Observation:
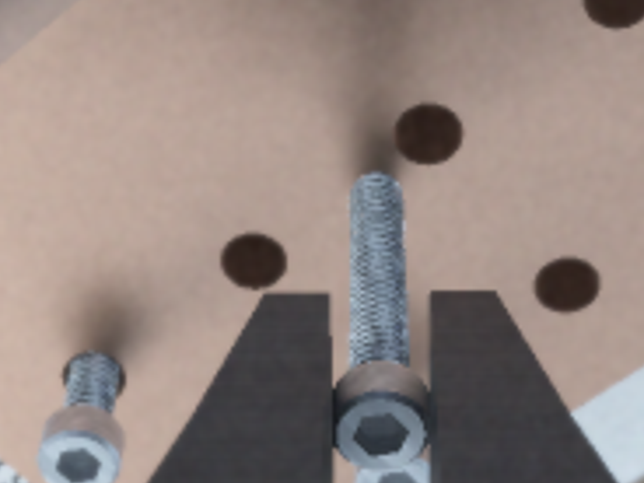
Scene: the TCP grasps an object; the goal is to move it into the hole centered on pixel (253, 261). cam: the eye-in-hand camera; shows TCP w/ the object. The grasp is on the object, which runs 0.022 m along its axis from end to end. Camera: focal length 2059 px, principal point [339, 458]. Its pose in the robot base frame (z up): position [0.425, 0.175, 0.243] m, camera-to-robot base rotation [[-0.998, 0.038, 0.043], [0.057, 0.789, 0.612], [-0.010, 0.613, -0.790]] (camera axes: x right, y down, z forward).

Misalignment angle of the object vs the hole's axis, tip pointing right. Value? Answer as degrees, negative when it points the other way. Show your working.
Tip at [376, 194]
20 mm back along its center line: [380, 412]
If it were straight, that would be at [377, 413]
The difference has a component of 2.4 px right
At about 21.39 px/mm, that's 2.4 / 21.39 = 0.1 mm
Its back end leans asin(0.1 / 20) = 0° that way
=> 0
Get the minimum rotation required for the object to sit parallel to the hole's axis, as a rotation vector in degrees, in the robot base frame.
[0, 0, 0]
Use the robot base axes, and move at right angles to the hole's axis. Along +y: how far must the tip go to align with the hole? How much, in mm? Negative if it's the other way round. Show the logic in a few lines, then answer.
Move right ≈ -6.6 mm, along [-1.00, 0.10, 0.00]
Move to the far side ≈ 5.3 mm, along [0.10, 1.00, 0.00]
y: -6.6 × 0.1 + 5.3 × 1.0 = 4.6 mm
=> 4.6
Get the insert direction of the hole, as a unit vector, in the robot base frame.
[0.00, 0.00, -1.00]
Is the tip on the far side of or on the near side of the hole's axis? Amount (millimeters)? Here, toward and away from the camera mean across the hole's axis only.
5.3 mm to the near side
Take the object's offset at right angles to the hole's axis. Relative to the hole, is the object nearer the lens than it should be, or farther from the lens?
Nearer
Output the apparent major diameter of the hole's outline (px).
67
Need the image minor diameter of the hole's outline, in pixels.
56
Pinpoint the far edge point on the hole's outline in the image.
[253, 289]
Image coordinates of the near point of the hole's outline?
[254, 232]
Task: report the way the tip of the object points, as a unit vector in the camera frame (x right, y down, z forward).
[0.00, -0.61, 0.79]
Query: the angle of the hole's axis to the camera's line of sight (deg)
32
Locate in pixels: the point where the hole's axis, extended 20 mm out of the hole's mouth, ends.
[236, 482]
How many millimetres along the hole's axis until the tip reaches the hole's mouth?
1.2 mm
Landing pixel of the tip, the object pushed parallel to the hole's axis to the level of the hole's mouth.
[376, 184]
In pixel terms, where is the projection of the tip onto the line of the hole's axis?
[253, 272]
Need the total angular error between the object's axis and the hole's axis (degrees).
0
